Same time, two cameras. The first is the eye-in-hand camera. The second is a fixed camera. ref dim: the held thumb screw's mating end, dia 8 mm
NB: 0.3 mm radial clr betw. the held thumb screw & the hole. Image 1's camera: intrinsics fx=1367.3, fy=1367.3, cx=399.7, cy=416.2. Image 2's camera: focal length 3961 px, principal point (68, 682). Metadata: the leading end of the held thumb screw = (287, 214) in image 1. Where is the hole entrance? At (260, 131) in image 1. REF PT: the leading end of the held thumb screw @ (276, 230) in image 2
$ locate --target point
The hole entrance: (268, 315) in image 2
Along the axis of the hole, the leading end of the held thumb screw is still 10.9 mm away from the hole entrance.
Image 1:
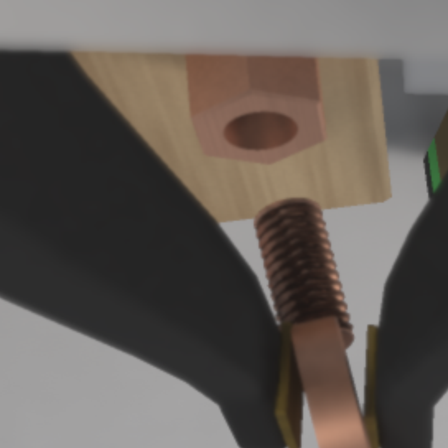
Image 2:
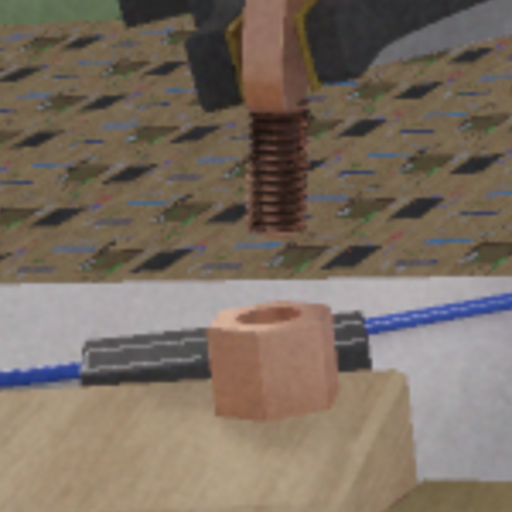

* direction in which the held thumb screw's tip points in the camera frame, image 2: [-0.01, 0.94, 0.34]
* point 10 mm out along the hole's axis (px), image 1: (268, 209)
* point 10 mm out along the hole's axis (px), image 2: (260, 238)

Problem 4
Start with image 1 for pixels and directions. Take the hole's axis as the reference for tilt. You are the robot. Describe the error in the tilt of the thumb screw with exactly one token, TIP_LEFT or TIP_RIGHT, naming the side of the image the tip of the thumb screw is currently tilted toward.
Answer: TIP_LEFT
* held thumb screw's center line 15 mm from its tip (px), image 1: (317, 335)

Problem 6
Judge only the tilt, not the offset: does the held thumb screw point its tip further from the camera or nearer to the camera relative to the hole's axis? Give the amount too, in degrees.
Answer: 1° further

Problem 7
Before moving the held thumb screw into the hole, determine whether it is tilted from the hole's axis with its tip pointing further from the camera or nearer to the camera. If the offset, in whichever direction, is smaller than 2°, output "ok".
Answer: ok
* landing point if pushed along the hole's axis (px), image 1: (278, 128)
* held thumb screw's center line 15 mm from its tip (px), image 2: (279, 111)
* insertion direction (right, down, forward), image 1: [-0.12, -0.94, 0.31]
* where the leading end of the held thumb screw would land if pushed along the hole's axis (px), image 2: (284, 314)

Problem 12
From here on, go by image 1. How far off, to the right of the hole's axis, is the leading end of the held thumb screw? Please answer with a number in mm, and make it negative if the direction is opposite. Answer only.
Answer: 2.0

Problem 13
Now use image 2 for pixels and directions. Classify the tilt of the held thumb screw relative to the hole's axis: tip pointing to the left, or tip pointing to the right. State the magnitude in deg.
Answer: 7° left

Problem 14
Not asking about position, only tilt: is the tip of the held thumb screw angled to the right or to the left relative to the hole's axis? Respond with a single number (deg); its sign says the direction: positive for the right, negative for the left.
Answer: -7
